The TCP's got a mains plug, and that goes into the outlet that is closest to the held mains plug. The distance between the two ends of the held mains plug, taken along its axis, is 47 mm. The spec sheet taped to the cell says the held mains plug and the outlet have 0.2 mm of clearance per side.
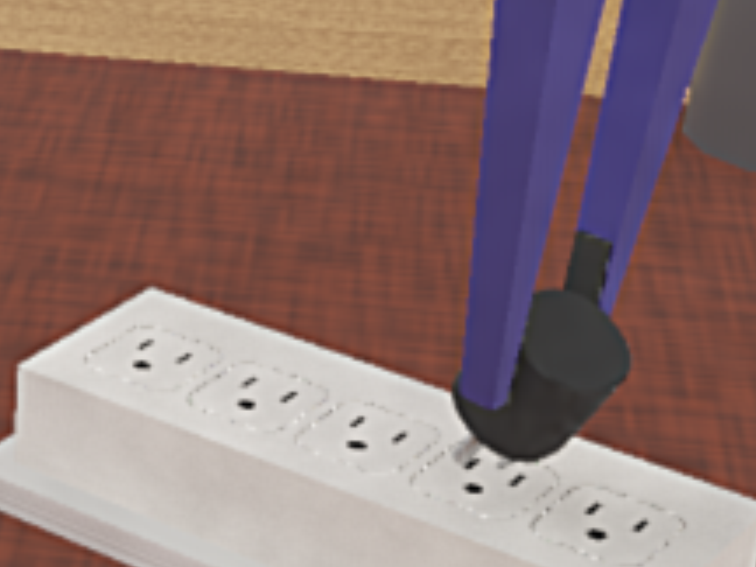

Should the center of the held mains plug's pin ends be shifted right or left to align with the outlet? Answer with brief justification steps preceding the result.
Tip at (475, 451), outlet at (484, 479)
Gap along the axis ≈ 9.8 mm
Pushed straight in, it lands at (470, 485)
Its miss has a component of 13.5 px left
Scale that way ≈ 4.04 px/mm
Offset = 13.5 / 4.04 = 3.3 mm
So: Right
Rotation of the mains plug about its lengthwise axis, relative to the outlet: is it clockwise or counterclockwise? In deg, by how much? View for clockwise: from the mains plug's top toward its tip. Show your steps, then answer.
Across its tip, its midline runs from (458, 430) to (492, 473)
Matched to the outlet, that would run from (454, 432) to (496, 471)
So it's rolled about 13° clockwise
So: 13° clockwise
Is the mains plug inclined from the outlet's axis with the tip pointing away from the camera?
Yes
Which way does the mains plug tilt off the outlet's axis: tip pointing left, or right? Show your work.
Tip at (475, 451)
30 mm back along its center line: (535, 381)
If it were straight, that would be at (491, 345)
The difference has a component of 49.3 px right
At about 4.22 px/mm, that's 49.3 / 4.22 = 11.7 mm
Its top leans asin(11.7 / 30) = 23° that way, so its tip points left
So: Left
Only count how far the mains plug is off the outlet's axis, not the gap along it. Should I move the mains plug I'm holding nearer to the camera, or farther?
I should move it farther.
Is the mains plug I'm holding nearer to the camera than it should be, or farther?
It's nearer than it should be.
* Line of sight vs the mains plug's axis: 48°
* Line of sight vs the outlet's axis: 61°
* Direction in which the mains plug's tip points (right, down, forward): [-0.31, 0.55, 0.78]
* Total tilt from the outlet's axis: 29°
